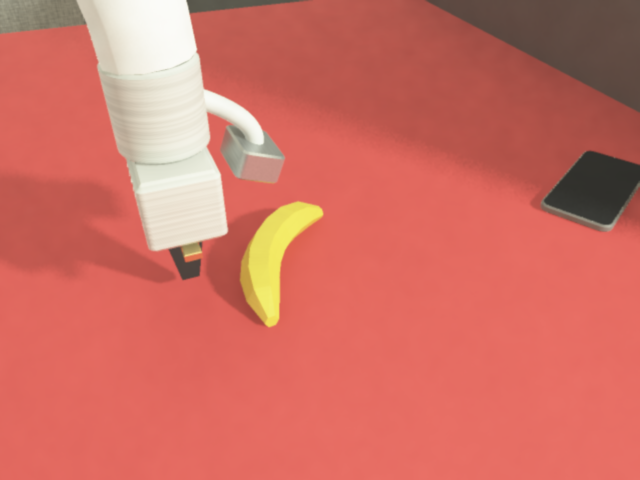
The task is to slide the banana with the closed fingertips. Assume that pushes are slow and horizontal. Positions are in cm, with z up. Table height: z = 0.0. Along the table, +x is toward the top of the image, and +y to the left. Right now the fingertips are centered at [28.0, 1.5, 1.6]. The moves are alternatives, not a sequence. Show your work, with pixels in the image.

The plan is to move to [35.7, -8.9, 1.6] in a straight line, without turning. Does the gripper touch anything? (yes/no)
Path of the gripper's tip: [190, 275] to [313, 222]
Height above the table: 1.6 cm to 1.6 cm
After 4.3 cm, a finger hits the banana at [243, 256].
Answer: yes

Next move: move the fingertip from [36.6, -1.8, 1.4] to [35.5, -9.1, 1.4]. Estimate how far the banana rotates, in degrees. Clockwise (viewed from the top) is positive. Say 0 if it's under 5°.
Center of mass: [274, 248]
Path: [240, 218] to [315, 225]
Looking along the push, its line passes 4.2 cm left of the center of mass.
Pushing on the left turns it clockwise.
Answer: 32

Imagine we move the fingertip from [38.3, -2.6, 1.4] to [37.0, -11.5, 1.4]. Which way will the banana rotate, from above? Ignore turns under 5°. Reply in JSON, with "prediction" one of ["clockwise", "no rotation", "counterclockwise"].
Center of mass: [274, 248]
Path: [250, 208] to [339, 215]
Looking along the push, its line passes 6.0 cm left of the center of mass.
Pushing on the left turns it clockwise.
Answer: {"prediction": "clockwise"}

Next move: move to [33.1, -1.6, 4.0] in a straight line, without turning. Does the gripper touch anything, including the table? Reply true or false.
Path of the gripper's tip: [190, 275] to [231, 217]
Height above the table: 1.6 cm to 4.0 cm
Nothing is in the way.
Answer: false
